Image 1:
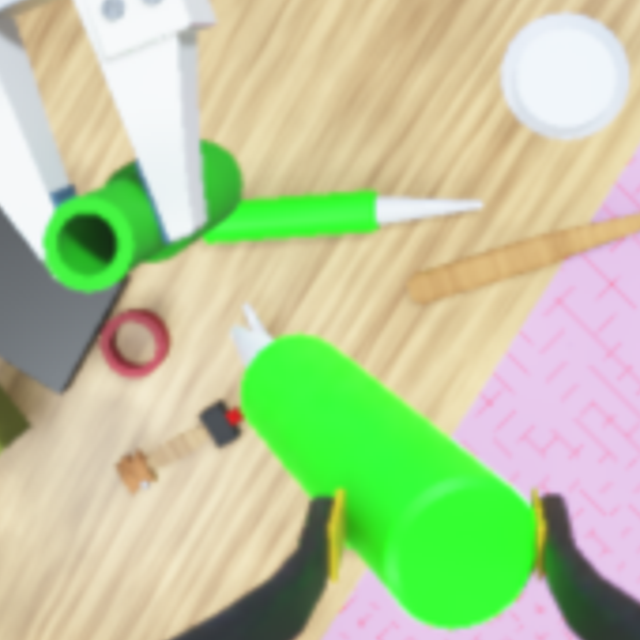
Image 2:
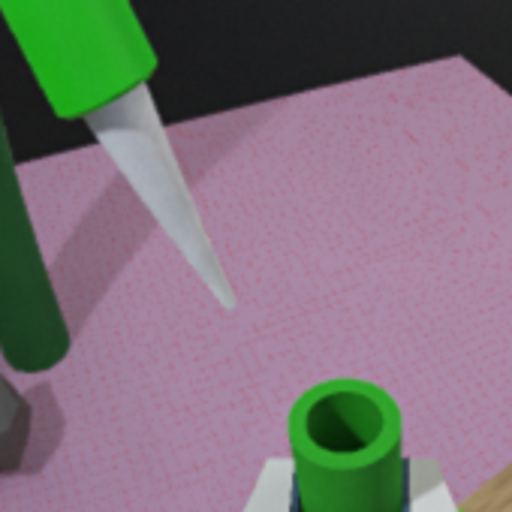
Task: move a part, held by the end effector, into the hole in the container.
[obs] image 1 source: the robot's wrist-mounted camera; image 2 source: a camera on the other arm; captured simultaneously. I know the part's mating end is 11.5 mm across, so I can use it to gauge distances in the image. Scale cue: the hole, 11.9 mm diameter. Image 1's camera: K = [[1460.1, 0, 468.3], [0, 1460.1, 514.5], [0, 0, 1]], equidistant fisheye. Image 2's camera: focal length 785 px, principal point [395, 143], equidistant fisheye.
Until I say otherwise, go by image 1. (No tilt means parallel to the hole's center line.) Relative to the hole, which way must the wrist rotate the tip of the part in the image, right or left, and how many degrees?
Right, 22 degrees
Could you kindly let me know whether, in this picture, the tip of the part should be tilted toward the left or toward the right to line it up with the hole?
The tip should be tilted toward the right.
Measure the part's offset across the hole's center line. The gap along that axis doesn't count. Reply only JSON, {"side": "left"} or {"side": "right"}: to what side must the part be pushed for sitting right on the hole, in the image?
{"side": "left"}
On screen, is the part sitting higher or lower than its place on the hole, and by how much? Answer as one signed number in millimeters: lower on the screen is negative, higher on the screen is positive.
-17 mm
